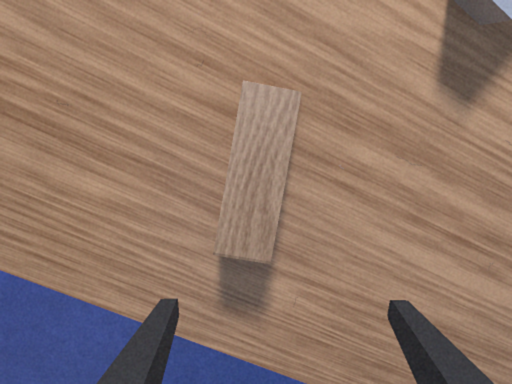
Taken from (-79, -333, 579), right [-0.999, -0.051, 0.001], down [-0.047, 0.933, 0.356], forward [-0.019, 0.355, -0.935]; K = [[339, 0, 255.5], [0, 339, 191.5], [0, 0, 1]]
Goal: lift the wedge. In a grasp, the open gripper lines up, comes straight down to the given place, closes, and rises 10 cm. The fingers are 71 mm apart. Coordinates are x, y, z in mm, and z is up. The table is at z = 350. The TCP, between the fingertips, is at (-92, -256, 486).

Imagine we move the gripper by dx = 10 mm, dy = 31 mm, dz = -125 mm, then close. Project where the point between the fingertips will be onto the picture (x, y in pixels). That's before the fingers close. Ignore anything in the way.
(252, 224)

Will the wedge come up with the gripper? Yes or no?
Yes

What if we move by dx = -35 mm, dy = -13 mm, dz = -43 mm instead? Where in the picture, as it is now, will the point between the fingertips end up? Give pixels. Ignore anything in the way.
(356, 221)

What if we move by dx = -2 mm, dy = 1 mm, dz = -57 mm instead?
(279, 232)

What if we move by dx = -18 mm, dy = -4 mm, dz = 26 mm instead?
(358, 365)

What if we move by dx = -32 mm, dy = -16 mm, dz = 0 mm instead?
(385, 271)

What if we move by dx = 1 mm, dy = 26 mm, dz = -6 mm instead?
(273, 351)

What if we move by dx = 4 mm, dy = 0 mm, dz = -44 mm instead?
(267, 242)

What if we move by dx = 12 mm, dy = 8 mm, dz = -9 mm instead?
(247, 306)

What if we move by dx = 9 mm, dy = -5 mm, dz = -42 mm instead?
(258, 233)
